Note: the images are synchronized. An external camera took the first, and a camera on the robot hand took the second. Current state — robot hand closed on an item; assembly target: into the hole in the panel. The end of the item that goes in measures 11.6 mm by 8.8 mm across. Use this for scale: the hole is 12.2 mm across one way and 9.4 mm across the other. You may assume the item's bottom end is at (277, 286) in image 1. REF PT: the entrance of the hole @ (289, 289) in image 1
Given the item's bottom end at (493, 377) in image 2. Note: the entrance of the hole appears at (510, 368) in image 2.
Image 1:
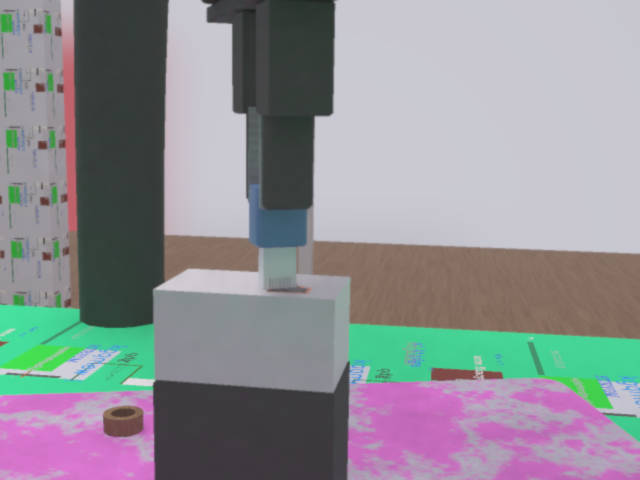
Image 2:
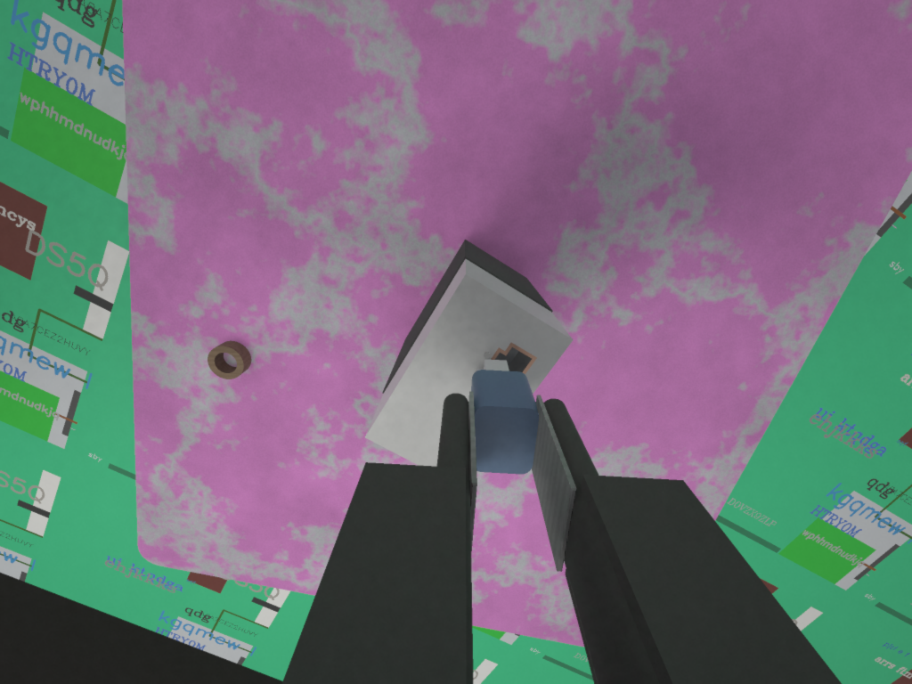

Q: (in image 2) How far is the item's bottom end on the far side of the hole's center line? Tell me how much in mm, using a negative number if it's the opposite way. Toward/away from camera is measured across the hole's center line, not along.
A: +2
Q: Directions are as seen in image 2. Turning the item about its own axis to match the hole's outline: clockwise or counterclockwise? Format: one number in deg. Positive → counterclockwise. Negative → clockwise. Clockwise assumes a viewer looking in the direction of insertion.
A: -28
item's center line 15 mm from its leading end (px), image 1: (277, 244)
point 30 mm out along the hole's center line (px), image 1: (290, 202)
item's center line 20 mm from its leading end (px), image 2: (499, 409)
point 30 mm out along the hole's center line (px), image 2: (524, 419)
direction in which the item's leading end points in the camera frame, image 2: [0.02, -0.33, 0.94]
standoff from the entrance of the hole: 0 mm
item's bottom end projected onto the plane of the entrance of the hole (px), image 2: (493, 377)
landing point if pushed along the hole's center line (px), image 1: (277, 287)
